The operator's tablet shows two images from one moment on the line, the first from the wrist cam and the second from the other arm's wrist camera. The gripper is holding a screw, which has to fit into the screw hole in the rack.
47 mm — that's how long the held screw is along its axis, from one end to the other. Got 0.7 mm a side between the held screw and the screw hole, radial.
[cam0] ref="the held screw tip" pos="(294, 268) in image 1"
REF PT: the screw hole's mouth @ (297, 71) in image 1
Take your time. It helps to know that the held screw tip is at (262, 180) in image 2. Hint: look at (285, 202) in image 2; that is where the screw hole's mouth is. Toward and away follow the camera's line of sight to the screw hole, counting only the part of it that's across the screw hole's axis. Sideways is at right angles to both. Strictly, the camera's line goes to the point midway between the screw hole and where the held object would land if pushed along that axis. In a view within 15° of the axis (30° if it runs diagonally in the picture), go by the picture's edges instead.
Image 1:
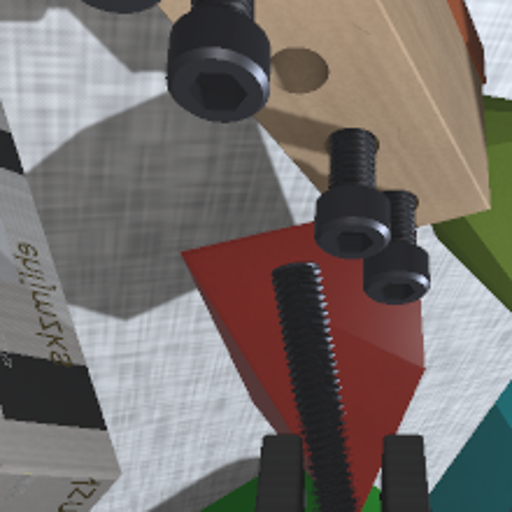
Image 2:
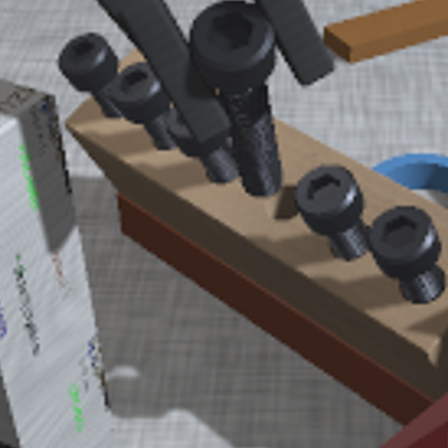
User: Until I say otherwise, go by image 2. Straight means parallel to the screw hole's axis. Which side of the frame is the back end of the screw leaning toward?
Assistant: Right

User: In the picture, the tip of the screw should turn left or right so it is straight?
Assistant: right

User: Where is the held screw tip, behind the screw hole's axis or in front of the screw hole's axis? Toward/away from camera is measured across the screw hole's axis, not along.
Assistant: in front

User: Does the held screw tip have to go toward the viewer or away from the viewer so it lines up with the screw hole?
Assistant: away

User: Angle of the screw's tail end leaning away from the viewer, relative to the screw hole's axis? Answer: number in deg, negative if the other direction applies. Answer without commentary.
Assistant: -15

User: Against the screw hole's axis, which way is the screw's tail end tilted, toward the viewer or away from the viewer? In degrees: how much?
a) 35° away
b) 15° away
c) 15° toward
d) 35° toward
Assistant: c
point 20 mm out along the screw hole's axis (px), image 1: (295, 186)
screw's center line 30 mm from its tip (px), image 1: (328, 458)
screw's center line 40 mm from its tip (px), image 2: (235, 57)
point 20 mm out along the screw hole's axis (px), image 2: (251, 146)
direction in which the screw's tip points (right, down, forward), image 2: [0.04, 0.35, 0.93]
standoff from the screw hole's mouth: 25 mm
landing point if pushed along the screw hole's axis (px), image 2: (305, 250)
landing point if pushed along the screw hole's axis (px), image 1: (297, 132)
